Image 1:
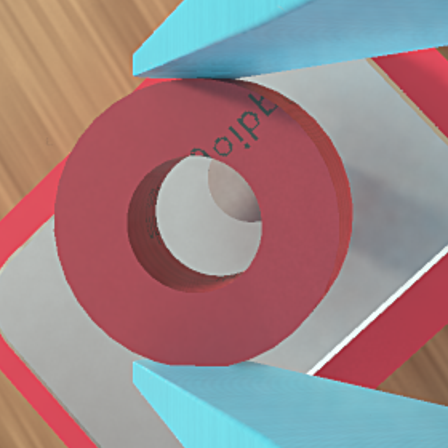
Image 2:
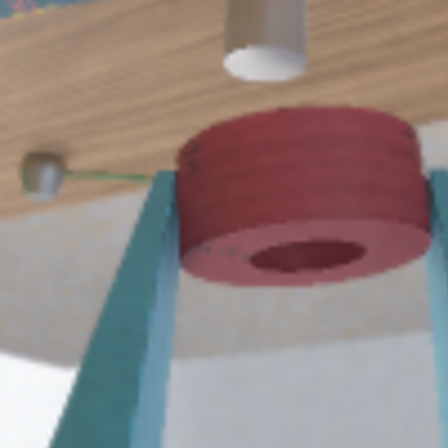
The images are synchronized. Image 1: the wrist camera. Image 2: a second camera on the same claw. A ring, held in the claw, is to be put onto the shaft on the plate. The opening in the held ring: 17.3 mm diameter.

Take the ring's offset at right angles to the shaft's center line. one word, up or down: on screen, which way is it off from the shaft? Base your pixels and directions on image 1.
down
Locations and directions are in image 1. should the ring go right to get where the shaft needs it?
yes
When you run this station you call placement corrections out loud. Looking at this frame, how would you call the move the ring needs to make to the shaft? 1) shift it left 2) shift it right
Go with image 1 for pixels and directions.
2
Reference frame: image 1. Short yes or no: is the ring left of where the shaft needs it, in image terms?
Yes
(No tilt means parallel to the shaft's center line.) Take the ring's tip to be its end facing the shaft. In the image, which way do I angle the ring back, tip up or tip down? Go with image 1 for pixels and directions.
Tip down
